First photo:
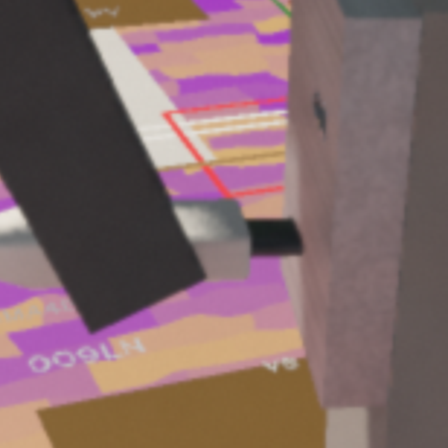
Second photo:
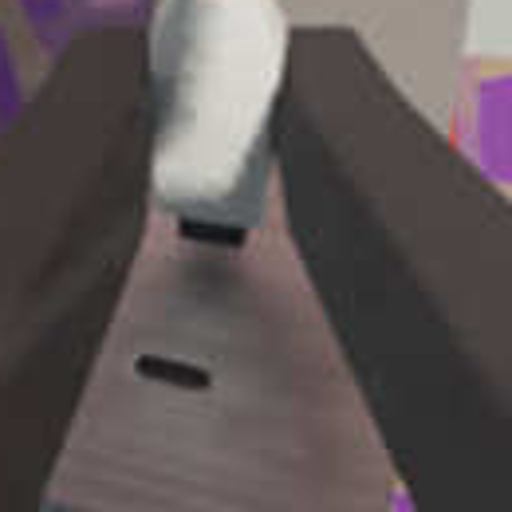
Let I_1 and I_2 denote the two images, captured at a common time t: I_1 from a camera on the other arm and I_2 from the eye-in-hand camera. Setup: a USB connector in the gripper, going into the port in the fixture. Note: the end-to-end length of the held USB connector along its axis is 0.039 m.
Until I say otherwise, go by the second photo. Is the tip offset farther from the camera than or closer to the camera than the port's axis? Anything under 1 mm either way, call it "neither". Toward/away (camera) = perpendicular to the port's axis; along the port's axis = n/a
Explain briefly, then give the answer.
The second photo: tip at [211, 236], port at [172, 372]
The first photo: tip at [298, 236], port at [320, 114]
Let g be the gap along the axis, d the offset away from the second photo's camera, and s the offset to the right in the second photo
s ≈ 4.2 mm
In the second photo it looks 15.0 mm out along the axis: 0.49 g + 0.87 d - 0.03 s = 15.0
In the first photo it looks 3.2 mm out along the axis: 0.98 g + 0.03 d + 0.17 s = 3.2
Solving: g = 2.0 mm, d = 16.2 mm
So: farther
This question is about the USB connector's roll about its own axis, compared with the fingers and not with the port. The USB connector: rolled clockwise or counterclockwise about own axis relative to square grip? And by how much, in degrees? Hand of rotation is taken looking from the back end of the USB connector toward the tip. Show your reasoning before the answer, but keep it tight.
Across its tip, its midline runs from [177, 230] to [246, 242]
Square in the fingers, that would run from [176, 236] to [246, 236]
So it's rolled about 11° clockwise
So: clockwise, 11 deg
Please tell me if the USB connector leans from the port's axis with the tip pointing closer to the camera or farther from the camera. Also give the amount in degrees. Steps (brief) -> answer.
If it were straight, the USB connector would be seen about 36° from end-on
It's seen about 36° from end-on
Its back end leans 36 - 36 = 0°
So: 0 deg
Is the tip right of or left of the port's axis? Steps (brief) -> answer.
Tip at [211, 236], port at [172, 372]
Gap along the axis ≈ 2.0 mm
Pushed straight in, it lands at [211, 246]
Its miss has a component of 37.2 px right
Scale that way ≈ 8.91 px/mm
Offset = 37.2 / 8.91 = 4.2 mm
So: right
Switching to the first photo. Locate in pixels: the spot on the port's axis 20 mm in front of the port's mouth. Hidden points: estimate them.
[152, 116]
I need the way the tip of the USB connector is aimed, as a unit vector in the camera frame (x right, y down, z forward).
[0.97, -0.06, 0.25]
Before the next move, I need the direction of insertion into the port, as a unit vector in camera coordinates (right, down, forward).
[0.97, -0.06, 0.25]
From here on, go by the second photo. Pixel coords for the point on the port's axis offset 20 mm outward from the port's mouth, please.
[171, 264]
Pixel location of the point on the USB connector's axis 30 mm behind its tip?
[217, 54]
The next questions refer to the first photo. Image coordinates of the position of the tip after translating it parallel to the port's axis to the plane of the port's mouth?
[314, 235]
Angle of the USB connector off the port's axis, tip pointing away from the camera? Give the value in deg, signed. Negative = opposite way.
0
